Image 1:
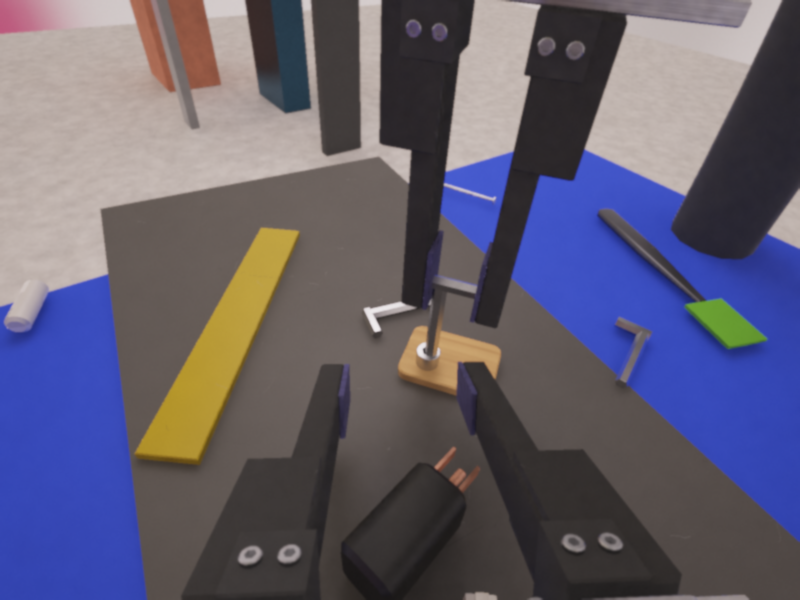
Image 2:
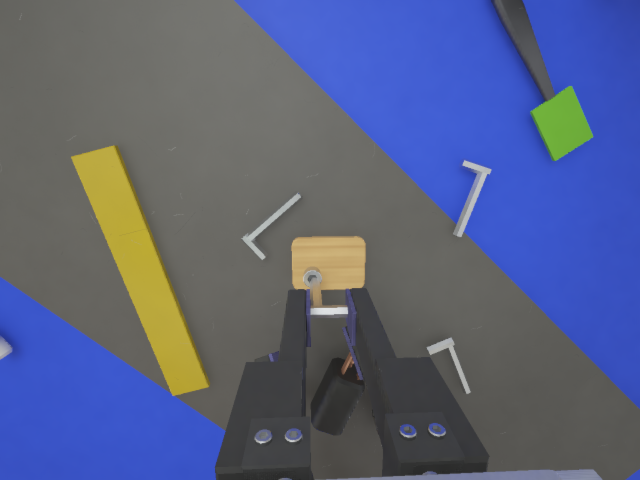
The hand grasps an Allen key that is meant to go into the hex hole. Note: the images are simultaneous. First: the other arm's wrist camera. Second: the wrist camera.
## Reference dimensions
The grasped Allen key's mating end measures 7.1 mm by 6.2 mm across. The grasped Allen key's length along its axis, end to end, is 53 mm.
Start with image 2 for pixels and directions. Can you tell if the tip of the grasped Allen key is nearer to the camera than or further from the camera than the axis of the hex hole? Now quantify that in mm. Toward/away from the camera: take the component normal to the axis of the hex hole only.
1.6 mm further
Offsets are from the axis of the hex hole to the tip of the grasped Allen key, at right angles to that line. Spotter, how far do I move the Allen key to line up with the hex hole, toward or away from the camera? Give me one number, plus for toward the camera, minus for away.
+1.6 mm
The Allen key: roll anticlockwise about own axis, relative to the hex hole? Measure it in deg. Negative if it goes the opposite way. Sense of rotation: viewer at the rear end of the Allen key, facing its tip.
0
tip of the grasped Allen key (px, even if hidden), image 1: (430, 352)
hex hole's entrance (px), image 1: (428, 350)
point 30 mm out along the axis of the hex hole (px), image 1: (434, 311)
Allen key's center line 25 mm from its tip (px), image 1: (435, 320)
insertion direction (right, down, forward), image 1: [-0.05, 0.73, 0.68]
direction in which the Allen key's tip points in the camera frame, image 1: [-0.05, 0.73, 0.68]
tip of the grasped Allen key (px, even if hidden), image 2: (315, 281)
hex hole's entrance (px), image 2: (312, 279)
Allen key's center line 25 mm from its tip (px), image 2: (315, 295)
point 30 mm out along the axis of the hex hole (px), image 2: (313, 295)
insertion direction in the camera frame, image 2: [-0.05, -0.25, 0.97]
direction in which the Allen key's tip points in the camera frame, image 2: [-0.05, -0.25, 0.97]
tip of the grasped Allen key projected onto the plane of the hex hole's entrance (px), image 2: (314, 281)
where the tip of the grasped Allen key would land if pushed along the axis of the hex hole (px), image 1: (430, 353)
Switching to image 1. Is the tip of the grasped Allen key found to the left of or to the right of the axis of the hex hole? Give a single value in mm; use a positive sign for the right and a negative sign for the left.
+1.4
